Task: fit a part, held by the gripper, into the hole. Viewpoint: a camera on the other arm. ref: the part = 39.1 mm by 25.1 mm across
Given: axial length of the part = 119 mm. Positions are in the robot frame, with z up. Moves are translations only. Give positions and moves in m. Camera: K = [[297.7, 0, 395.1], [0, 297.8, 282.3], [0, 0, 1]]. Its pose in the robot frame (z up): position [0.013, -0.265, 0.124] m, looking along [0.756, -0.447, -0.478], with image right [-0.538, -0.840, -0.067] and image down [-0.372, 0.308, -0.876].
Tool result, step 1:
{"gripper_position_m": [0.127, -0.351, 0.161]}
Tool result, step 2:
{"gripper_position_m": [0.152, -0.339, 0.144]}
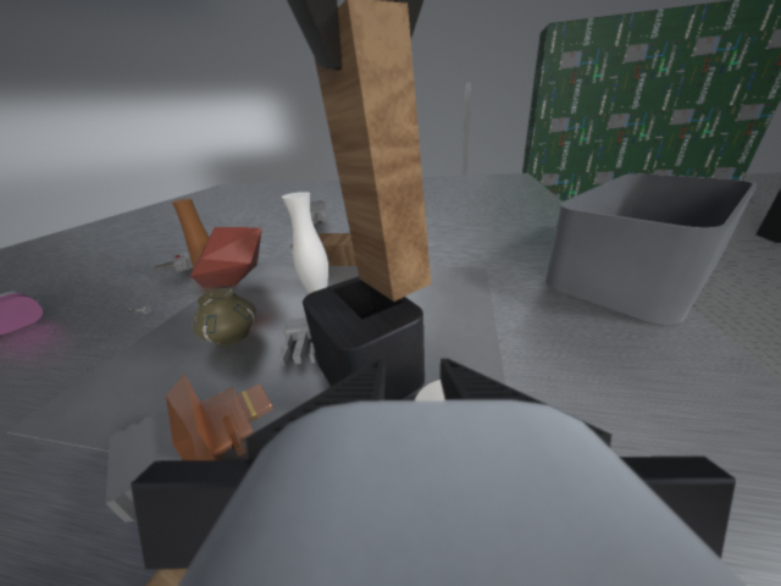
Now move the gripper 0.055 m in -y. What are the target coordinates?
[0.152, -0.394, 0.144]

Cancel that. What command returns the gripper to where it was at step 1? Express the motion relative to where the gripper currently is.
[-0.025, -0.012, 0.017]
